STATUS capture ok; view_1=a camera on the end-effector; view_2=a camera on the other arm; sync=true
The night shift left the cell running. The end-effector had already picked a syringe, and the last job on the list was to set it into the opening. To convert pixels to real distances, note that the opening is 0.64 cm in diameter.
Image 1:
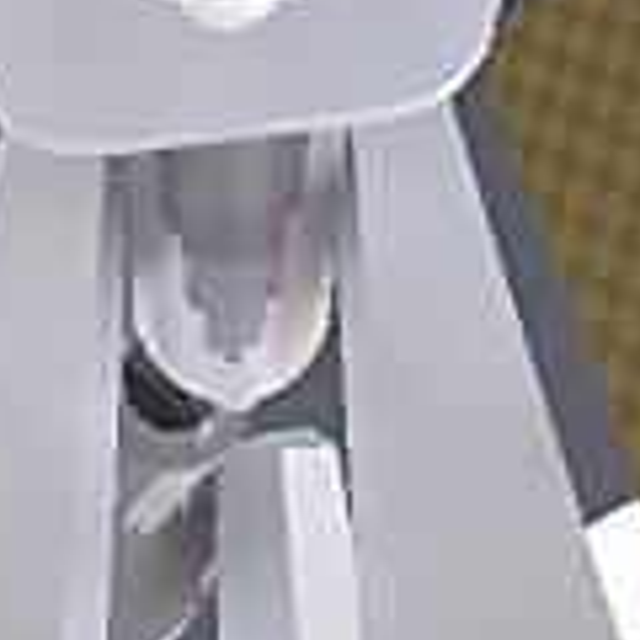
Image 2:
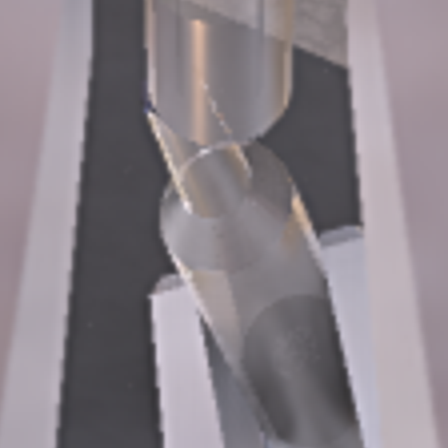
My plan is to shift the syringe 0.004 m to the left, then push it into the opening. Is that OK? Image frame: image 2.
Not yet. That move goes the wrong way. Tilt the syringe's tail end 16 degrees to the left, pivoting on its leading end. Shift the syringe 0.004 m to the right. Then push it straight in.
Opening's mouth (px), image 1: [172, 377]
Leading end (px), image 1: [233, 371]
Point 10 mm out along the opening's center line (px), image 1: [214, 327]
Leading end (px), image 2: [170, 87]
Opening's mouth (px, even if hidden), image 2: [219, 80]
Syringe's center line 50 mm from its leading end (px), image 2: [327, 419]
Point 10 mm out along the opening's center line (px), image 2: [220, 161]
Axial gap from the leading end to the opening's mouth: 0.001 m
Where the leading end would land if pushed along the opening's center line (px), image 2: [170, 80]
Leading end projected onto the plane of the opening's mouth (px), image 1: [230, 374]
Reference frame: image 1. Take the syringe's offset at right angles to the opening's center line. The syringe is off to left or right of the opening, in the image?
Right
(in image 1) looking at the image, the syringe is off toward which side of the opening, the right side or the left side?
the right side
